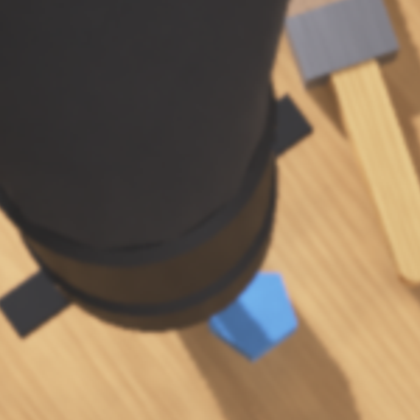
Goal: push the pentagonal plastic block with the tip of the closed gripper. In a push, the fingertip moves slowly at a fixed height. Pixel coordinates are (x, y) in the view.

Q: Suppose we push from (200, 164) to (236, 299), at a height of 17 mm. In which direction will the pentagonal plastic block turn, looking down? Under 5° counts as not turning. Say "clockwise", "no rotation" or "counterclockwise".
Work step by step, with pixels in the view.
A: In the view, it goes mostly down.
The center of mass is at (252, 314).
The push's line passes left of the center of mass.
Pushing down, left of the center of mass, turns it counterclockwise.
Answer: counterclockwise
